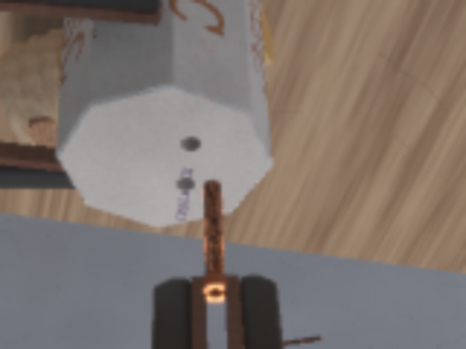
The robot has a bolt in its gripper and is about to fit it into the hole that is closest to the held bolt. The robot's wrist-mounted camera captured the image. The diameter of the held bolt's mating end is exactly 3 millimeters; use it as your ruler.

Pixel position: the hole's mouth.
(191, 144)
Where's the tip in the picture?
(212, 185)
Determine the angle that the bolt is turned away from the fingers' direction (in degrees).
17.6 deg
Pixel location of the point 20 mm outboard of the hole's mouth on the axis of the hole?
(193, 244)
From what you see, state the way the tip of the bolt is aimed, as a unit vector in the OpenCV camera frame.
[-0.03, -0.82, 0.58]
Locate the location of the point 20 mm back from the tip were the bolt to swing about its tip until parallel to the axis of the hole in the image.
(216, 290)
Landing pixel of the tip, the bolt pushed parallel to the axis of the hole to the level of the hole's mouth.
(210, 146)
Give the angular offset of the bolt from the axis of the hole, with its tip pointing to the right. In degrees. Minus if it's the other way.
0.4
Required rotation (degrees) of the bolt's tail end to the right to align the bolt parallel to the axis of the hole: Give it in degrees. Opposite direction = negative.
0.4
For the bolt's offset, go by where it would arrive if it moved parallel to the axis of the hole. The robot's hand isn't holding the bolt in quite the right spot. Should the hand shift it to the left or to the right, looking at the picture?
It should shift it to the left.
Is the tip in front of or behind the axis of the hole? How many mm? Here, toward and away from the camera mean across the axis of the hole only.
Behind, 0.7 mm
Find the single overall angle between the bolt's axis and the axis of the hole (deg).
1.9 deg
